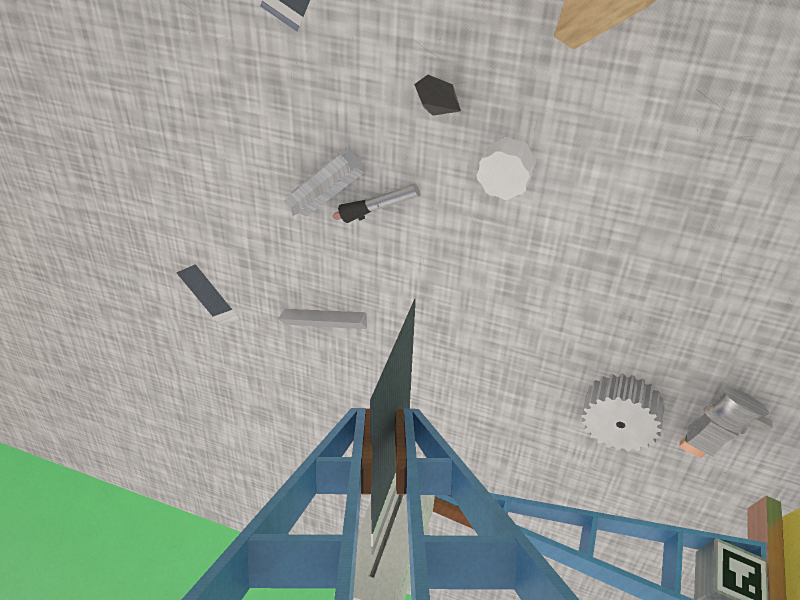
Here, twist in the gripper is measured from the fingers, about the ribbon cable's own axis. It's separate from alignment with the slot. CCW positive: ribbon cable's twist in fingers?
-18°

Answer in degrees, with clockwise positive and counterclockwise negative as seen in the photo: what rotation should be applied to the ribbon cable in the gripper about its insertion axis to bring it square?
-18°

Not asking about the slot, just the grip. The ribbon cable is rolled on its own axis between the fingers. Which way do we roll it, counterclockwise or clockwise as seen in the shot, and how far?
Counterclockwise, 18°
